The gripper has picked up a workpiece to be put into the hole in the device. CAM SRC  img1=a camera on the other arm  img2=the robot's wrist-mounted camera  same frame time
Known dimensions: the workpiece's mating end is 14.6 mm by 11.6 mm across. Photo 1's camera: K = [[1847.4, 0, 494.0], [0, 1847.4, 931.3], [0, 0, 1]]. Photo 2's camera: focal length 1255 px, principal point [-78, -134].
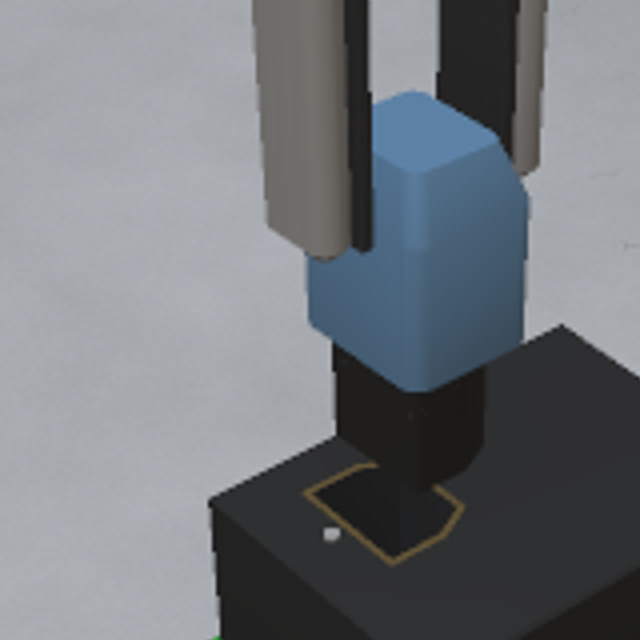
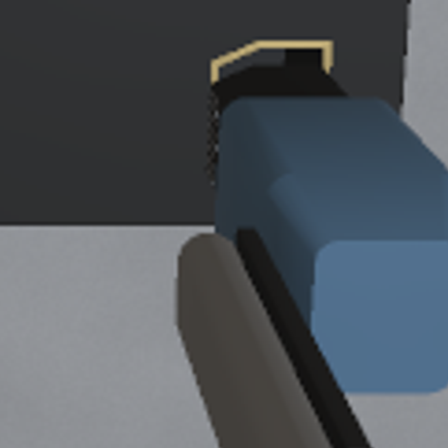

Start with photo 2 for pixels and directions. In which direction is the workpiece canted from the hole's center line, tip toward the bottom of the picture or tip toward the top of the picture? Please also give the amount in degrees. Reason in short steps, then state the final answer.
Tip at [261, 126]
30 mm back along its center line: [355, 272]
If it were straight, that would be at [358, 260]
The difference has a component of 11.9 px toward the bottom of the picture
At about 11.03 px/mm, that's 11.9 / 11.03 = 1.1 mm
Its rear end leans asin(1.1 / 30) = 2° that way, so its tip points toward the top of the picture
Answer: up, 2°
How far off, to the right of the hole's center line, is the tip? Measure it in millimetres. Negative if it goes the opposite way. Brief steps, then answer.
Tip at [261, 126], hole at [268, 109]
Gap along the axis ≈ 7.6 mm
Pushed straight in, it lands at [243, 101]
Its miss has a component of 25.6 px to the left
Scale that way ≈ 8.75 px/mm
Offset = 25.6 / 8.75 = 2.9 mm
Answer: -2.9
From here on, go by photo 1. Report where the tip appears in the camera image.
[415, 446]
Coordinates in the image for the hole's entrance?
[390, 505]
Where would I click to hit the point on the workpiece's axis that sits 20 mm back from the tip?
[415, 286]
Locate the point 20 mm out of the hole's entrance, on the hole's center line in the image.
[391, 358]
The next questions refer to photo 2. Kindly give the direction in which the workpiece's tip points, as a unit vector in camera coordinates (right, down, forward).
[0.00, -0.21, 0.98]
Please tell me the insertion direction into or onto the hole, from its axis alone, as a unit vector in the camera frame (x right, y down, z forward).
[-0.01, -0.17, 0.99]
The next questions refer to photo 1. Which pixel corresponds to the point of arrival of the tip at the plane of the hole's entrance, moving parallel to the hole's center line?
[414, 499]
